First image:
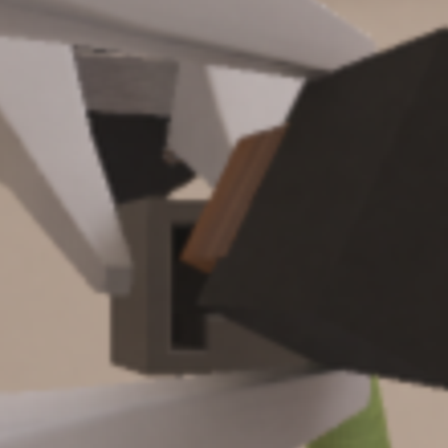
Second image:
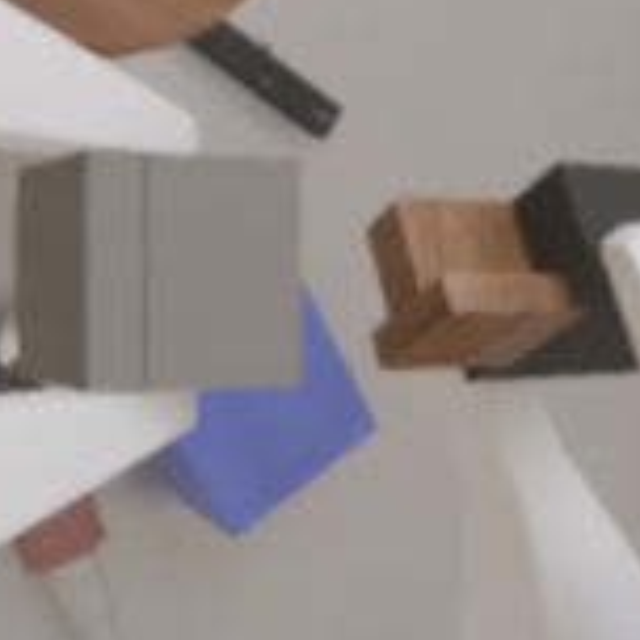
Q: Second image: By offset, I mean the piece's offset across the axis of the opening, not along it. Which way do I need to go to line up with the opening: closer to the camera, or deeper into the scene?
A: Deeper into the scene.
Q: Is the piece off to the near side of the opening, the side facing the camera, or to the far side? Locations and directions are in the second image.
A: near
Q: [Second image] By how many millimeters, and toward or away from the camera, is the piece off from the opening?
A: 8.5 mm toward the camera.
